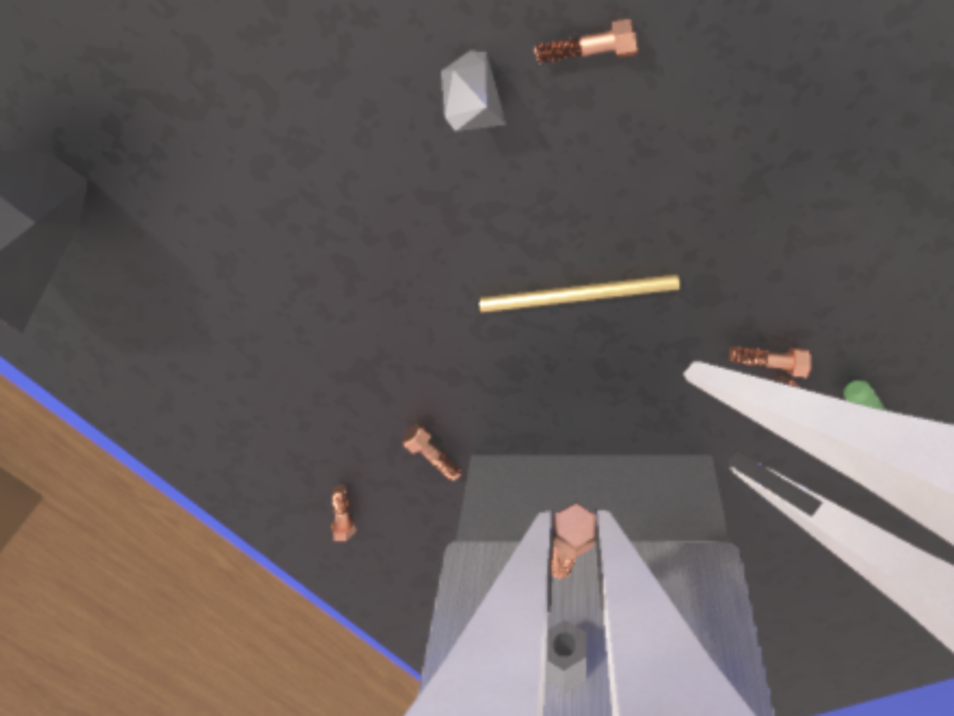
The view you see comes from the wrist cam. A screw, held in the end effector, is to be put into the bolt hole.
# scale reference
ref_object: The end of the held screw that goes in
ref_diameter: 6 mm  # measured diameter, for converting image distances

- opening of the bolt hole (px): (564, 644)
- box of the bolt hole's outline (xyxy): [552, 632, 575, 656]
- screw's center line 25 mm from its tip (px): (573, 531)
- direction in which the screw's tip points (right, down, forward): [-0.13, 0.70, 0.71]
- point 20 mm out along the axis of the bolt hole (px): (562, 602)
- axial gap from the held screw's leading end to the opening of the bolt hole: 0.0360 m
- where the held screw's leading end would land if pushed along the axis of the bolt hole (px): (564, 645)
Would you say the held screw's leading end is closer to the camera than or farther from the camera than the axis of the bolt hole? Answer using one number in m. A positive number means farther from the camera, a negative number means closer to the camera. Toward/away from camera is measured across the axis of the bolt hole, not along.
-0.0002
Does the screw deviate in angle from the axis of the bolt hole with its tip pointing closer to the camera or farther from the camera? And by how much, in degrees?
farther, 17 degrees
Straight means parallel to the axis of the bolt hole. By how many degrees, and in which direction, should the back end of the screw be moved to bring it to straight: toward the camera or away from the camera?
17°, away from the camera
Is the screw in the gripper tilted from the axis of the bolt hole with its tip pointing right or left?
left
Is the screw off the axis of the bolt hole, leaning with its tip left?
yes
